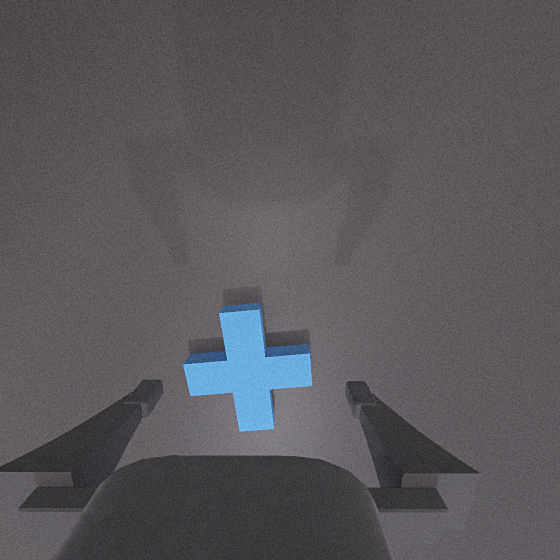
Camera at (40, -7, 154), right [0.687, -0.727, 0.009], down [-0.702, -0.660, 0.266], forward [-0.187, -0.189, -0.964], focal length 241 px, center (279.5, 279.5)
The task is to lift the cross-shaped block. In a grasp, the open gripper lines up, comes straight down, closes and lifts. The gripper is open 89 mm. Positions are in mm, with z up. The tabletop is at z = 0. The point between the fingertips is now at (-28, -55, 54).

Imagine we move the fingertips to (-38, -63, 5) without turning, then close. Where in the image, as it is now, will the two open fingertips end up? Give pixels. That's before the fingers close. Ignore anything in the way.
(195, 354) and (323, 355)

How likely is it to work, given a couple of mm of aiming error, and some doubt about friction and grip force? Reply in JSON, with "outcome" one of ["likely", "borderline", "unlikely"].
{"outcome": "borderline"}

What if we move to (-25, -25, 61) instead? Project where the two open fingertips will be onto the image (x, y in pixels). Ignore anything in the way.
(104, 354) and (310, 356)

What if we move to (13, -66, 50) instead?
(237, 341) and (422, 343)

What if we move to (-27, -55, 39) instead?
(176, 367) and (339, 369)

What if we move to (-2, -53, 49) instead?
(196, 343) and (378, 345)

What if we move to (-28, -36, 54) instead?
(131, 363) and (318, 365)
